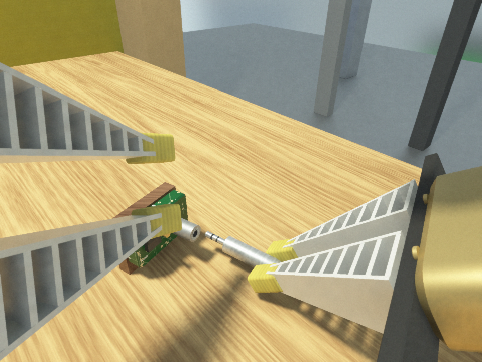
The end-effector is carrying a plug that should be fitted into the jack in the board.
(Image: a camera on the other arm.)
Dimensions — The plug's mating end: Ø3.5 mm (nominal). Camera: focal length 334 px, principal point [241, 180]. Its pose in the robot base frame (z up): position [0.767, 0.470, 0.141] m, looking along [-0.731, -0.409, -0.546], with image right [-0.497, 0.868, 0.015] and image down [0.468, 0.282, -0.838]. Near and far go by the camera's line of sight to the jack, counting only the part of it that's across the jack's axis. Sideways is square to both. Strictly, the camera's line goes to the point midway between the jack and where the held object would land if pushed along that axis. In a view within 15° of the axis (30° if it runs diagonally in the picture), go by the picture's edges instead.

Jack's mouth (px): [195, 233]
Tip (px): [206, 233]
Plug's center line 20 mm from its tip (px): [236, 248]
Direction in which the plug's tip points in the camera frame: [-0.85, -0.34, 0.40]
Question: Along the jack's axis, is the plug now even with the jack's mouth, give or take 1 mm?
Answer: Yes
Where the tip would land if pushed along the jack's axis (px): [205, 233]
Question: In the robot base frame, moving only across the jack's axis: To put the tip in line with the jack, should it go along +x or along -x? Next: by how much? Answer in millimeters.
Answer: 9 mm +x
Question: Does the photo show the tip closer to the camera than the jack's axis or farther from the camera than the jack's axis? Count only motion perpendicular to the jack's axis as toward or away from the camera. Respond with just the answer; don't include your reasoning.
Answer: Farther
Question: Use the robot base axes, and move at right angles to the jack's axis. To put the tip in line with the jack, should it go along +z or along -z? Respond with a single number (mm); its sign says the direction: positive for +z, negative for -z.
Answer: 7
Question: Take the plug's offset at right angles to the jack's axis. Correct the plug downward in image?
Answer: Yes
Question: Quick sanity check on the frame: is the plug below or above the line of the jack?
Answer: Above
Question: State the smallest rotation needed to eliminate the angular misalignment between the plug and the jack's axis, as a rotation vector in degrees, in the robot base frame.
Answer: [3, 0, 1]
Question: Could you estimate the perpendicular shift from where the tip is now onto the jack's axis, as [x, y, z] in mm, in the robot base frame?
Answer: [8.9, -0.1, 6.7]
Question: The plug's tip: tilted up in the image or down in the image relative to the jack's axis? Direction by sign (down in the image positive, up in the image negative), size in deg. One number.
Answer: -2
